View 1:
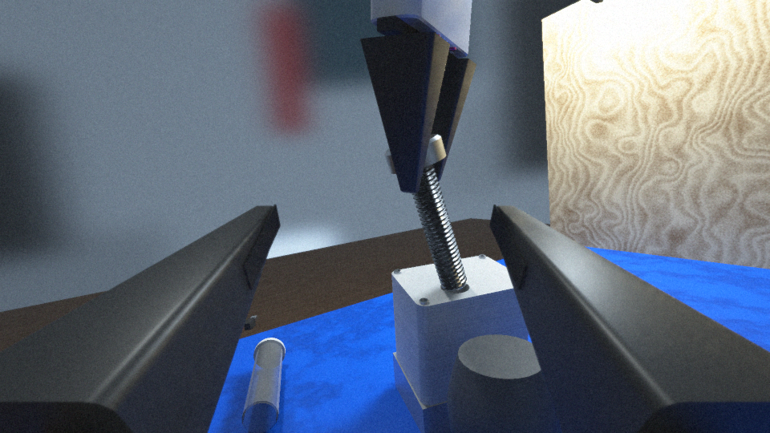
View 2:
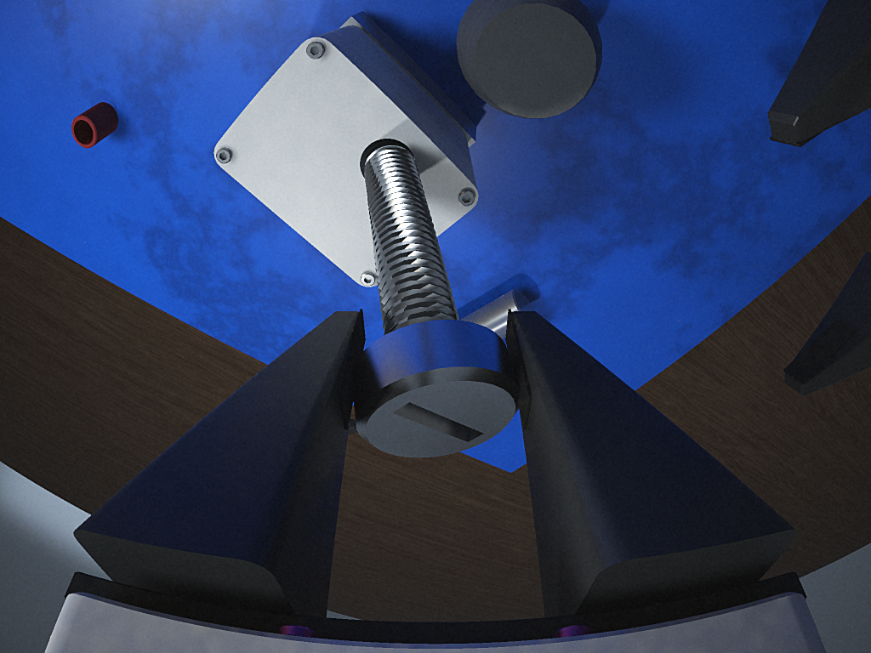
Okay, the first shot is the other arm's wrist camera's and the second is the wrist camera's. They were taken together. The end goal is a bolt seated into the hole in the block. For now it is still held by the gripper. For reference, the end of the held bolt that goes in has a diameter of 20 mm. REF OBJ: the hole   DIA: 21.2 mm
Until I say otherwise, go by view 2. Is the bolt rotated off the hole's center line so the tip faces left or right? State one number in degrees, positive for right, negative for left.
-13

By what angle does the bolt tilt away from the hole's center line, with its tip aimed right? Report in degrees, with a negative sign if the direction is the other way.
-13

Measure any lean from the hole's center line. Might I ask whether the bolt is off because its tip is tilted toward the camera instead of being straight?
Yes

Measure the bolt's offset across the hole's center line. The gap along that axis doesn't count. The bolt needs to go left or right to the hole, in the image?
Left

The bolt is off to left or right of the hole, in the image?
Right
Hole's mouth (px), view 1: (454, 286)
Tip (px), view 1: (454, 284)
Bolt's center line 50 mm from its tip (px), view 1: (435, 223)
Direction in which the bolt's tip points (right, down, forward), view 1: [0.32, 0.90, 0.29]
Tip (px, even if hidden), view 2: (390, 166)
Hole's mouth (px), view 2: (387, 164)
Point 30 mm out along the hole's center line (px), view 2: (379, 195)
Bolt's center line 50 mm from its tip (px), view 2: (407, 253)
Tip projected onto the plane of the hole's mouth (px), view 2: (390, 164)
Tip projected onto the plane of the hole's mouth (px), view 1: (454, 287)

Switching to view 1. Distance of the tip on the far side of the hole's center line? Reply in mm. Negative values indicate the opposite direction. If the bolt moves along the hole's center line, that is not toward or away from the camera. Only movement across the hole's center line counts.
-1.1
